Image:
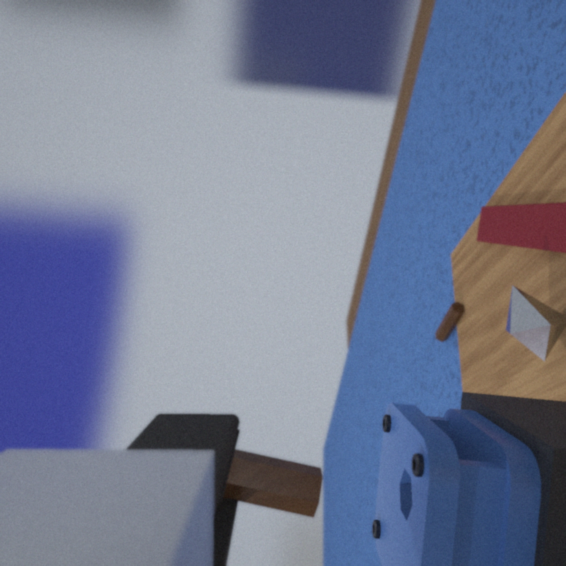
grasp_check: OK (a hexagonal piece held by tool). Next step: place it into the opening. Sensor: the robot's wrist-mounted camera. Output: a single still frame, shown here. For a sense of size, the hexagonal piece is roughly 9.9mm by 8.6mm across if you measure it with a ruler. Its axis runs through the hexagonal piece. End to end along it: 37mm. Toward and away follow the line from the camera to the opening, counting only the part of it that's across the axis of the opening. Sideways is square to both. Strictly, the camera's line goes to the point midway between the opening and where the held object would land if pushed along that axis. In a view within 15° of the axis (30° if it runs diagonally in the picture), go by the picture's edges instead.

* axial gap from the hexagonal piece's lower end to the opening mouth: 18.8 mm
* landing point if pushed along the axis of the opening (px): (406, 500)
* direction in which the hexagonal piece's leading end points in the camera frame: [0.98, 0.22, 0.01]
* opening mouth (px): (405, 494)
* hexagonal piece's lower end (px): (317, 492)

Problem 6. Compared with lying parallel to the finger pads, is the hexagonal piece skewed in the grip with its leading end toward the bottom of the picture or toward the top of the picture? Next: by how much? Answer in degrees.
11.8 deg down
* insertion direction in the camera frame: [1.00, 0.10, 0.01]

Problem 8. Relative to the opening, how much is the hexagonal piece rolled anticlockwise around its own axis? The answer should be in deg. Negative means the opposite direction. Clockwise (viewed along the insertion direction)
0.0
